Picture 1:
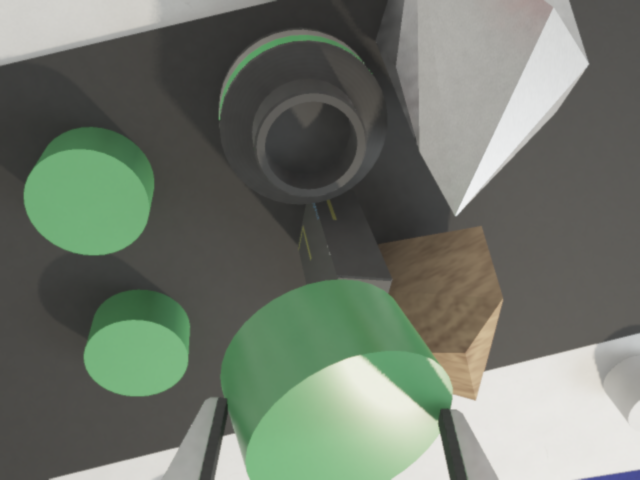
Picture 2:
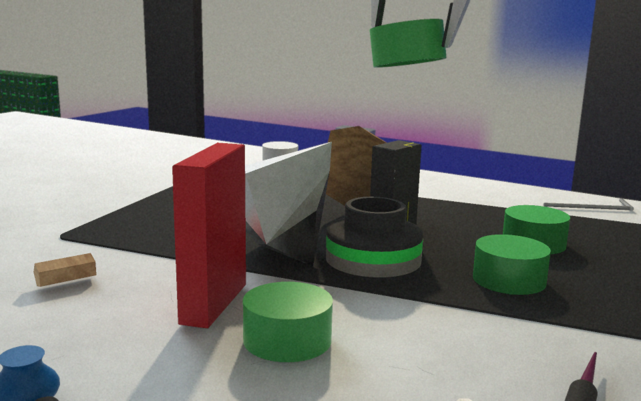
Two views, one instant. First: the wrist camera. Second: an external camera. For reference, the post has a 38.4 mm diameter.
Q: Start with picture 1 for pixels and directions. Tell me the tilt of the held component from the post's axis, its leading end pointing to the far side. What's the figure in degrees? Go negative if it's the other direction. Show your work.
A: If it were straight, the held component would be seen about 43° from end-on
It's seen about 49° from end-on
Its back end leans 49 - 43 = 6° to the far side, so its leading end points to the near side
=> -6
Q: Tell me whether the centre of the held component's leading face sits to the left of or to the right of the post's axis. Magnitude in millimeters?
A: Left, 13.8 mm
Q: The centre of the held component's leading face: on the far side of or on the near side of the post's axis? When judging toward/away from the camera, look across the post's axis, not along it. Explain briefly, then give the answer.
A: Picture 1: leading end at (316, 357), post at (311, 147)
Picture 2: leading end at (409, 62), post at (375, 204)
Let g be the gap along the axis, d the offset away from picture 1's camera, and s the offset to the right in picture 1
s ≈ -13.8 mm
In picture 1 it looks 44.3 mm out along the axis: 0.4 g + 0.91 d + 0.08 s = 44.3
In picture 2 it looks 85.7 mm out along the axis: 0.96 g + 0.28 d + 0.07 s = 85.7
Solving: g = 86.9 mm, d = 11.7 mm
=> Far side
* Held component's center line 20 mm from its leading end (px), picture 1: (349, 426)
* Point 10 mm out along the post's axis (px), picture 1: (315, 159)
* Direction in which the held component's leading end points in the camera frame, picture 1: [-0.33, -0.54, 0.77]
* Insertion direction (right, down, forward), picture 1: [-0.14, -0.52, 0.84]
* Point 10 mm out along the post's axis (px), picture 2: (376, 189)
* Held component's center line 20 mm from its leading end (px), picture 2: (406, 28)
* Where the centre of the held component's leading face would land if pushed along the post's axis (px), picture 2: (401, 202)
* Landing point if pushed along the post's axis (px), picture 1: (280, 187)
